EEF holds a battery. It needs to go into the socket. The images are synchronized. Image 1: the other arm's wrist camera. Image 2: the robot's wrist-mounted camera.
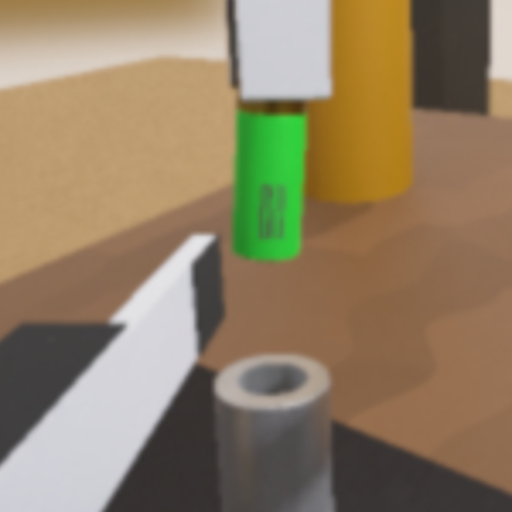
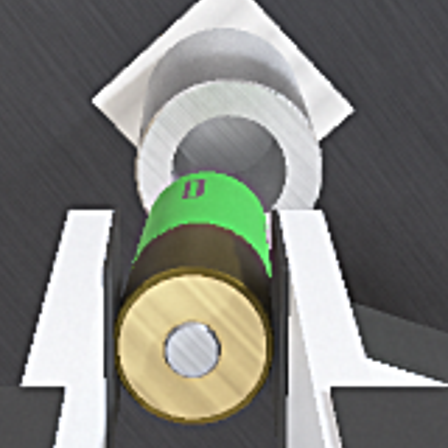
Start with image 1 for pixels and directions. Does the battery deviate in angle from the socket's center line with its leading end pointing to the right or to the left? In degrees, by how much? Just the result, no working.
4 degrees left
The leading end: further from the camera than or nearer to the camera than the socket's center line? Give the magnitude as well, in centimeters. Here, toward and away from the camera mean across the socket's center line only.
0.3 cm further
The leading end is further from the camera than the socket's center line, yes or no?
yes
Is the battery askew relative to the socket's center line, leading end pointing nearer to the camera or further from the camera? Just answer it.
nearer
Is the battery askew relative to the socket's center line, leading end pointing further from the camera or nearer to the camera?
nearer
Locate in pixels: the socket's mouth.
[272, 378]
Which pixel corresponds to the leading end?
[265, 252]
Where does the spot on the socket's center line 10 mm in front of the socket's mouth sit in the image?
[271, 337]
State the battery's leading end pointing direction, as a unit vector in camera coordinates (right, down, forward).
[-0.08, 0.97, 0.23]
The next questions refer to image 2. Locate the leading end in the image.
[206, 231]
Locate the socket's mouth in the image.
[229, 171]
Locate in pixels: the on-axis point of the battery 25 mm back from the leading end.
[200, 280]
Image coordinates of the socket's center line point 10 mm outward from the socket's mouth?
[230, 190]
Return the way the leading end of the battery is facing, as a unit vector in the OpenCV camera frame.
[0.04, -0.18, 0.98]
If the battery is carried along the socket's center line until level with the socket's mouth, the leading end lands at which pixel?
[204, 172]
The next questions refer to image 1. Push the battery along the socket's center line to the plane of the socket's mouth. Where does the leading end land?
[270, 372]
